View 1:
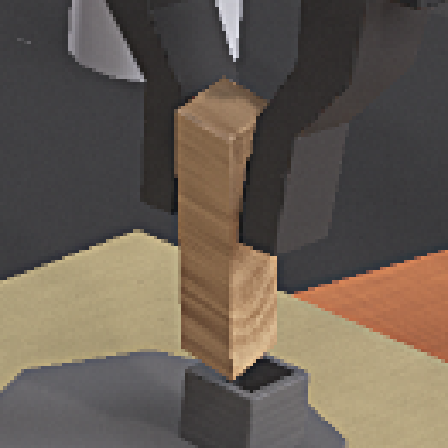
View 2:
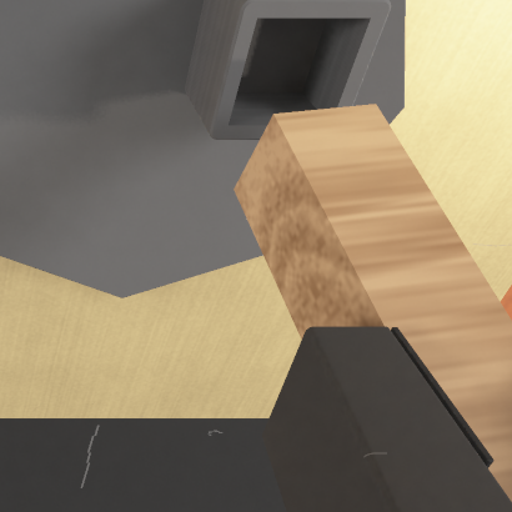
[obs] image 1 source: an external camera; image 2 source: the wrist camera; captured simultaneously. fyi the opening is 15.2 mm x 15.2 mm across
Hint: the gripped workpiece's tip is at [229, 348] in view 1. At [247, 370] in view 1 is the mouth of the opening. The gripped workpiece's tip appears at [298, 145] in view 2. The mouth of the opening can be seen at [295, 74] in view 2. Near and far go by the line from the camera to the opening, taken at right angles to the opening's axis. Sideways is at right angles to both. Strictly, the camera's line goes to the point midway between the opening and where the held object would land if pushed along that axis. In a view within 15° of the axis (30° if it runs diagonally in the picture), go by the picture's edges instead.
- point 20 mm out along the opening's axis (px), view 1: [255, 286]
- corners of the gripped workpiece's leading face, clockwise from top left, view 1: [186, 350], [227, 318], [272, 346], [231, 379]
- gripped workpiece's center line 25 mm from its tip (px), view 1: [228, 263]
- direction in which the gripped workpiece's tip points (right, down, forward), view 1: [-0.04, 0.79, 0.61]
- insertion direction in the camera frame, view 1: [-0.11, 0.95, 0.30]
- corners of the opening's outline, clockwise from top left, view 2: [257, 18], [370, 18], [330, 125], [228, 125]
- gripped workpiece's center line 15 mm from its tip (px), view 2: [343, 229]
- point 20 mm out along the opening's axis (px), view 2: [353, 140]
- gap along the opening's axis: 7.5 mm
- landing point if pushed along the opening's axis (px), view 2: [281, 121]
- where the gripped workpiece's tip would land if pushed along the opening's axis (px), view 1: [226, 380]

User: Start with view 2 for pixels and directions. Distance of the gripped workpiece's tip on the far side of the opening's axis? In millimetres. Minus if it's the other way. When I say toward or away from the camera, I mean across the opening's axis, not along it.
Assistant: 4.7

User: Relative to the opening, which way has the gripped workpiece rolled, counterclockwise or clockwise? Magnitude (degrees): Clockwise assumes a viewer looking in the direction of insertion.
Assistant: 0°

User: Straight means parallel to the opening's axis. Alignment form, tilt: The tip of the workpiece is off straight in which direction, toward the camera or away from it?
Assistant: The tip is off straight by 19° toward the camera.

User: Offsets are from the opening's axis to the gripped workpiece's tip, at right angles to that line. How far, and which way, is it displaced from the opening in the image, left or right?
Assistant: 5.1 mm left
